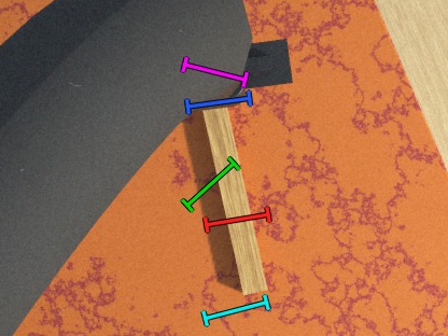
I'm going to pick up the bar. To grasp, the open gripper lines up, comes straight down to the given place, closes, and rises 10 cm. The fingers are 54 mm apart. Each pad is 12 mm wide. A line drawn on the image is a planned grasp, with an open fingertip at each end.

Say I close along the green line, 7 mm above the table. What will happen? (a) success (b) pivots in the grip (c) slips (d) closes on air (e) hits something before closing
e
